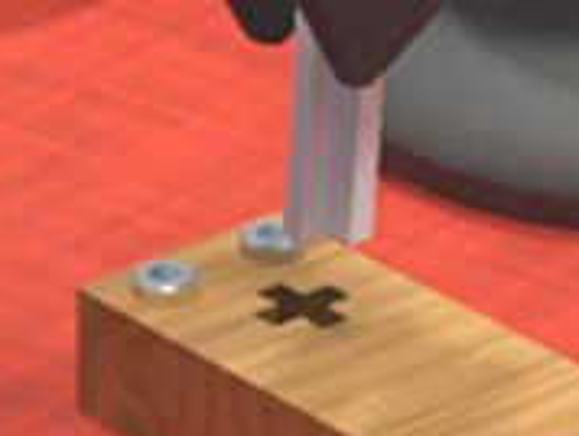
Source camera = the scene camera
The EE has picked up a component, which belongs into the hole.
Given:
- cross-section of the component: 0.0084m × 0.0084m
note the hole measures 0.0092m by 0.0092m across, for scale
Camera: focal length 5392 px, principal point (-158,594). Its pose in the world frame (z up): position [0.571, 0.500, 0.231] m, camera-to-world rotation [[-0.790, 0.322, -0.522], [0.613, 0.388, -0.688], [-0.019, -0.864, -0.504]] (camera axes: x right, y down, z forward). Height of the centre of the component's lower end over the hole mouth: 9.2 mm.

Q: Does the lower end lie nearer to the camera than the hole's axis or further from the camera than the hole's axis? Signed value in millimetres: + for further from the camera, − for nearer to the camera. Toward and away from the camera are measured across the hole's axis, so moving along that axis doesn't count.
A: -4.1

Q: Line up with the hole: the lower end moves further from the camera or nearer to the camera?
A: further

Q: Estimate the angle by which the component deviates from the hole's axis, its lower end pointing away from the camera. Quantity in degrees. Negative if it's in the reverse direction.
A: -8

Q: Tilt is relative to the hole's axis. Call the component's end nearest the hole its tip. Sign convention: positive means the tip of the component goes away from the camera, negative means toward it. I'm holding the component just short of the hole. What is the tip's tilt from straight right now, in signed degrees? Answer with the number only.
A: -8

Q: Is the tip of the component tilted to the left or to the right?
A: The tip is tilted to the left.

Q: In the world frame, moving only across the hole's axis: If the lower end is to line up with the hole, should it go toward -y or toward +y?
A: -y

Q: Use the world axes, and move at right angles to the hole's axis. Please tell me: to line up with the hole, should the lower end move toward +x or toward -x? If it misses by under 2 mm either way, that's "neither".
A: neither

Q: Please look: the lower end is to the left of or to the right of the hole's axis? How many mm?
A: 2.0 mm right

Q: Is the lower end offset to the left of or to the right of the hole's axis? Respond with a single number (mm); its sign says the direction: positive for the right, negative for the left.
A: 2.0

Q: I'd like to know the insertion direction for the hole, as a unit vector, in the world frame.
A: [0.00, 0.00, -1.00]

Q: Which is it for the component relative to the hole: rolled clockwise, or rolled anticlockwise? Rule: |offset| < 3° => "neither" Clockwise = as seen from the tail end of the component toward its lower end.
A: neither

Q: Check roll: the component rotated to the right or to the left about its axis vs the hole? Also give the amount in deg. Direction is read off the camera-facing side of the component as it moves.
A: 0°

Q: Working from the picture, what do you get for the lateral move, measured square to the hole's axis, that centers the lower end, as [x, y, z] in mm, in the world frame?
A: [-1.3, -4.4, 0.0]
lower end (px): (327,233)
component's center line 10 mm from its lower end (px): (334,122)
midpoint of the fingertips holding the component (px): (352,24)
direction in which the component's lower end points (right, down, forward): [-0.03, 0.93, 0.37]
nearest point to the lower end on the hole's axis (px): (304,212)
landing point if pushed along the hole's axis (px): (324,327)
